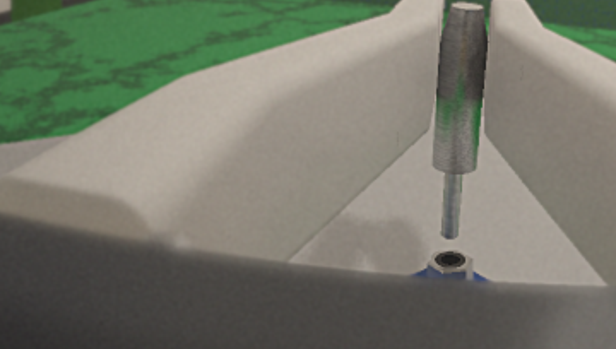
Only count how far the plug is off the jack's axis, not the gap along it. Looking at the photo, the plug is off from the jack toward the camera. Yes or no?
No
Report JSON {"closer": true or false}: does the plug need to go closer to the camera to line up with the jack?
{"closer": true}
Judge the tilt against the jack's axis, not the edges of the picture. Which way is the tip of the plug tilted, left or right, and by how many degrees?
Left, 3 degrees
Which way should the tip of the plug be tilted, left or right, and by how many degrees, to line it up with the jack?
Right, 3 degrees
